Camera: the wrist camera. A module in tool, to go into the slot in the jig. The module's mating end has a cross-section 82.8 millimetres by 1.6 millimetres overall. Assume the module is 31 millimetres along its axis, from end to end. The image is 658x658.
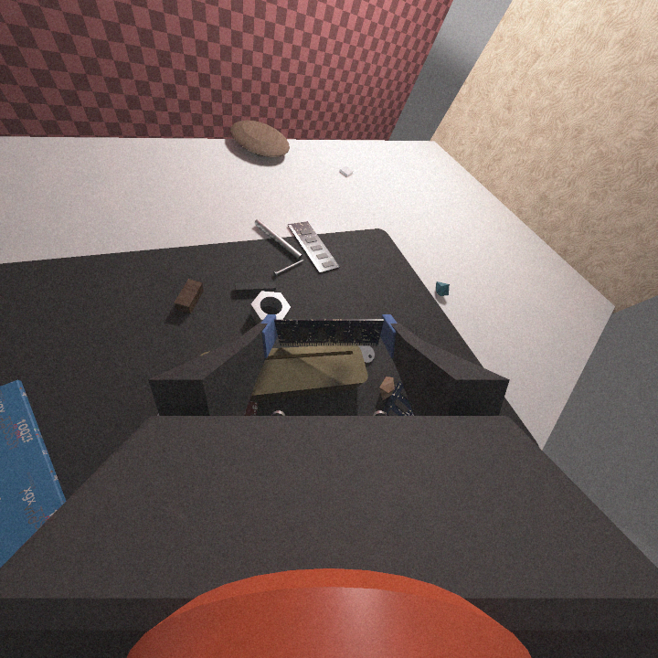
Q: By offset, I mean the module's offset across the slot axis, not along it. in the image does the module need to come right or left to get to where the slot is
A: left

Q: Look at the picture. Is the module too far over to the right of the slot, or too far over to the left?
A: right

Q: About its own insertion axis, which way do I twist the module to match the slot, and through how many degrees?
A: Counterclockwise, through 13 degrees.

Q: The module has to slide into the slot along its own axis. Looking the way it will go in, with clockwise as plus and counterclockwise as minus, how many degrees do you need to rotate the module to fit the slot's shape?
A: -13°

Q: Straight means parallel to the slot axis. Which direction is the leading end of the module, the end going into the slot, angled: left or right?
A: right

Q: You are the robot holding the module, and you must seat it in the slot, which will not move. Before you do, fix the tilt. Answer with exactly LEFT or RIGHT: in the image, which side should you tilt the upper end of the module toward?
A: RIGHT

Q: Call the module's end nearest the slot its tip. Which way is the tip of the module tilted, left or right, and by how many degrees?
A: Right, 18 degrees

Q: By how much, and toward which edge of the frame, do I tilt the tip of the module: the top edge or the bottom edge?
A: 12° toward the top edge

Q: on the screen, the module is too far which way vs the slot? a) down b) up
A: b
